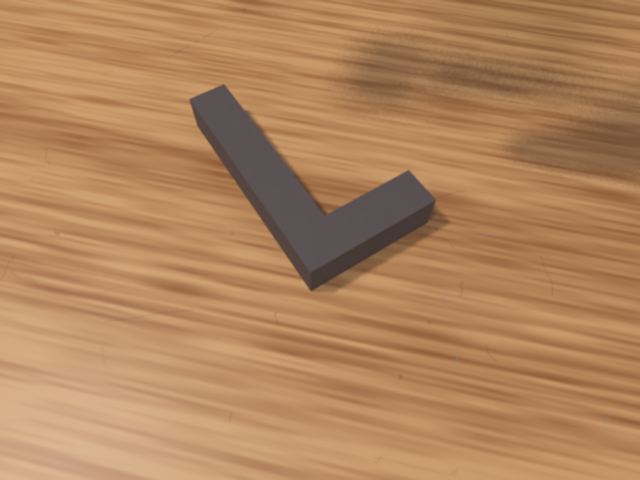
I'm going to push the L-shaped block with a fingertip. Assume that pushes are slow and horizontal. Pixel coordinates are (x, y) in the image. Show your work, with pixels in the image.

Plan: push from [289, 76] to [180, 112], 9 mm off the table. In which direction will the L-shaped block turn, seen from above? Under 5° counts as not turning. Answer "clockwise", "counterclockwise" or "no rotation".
Center of mass: [296, 191]
Looking along the push, its line passes 59 mm right of the center of mass.
Pushing on the right turns it counterclockwise.
Answer: counterclockwise
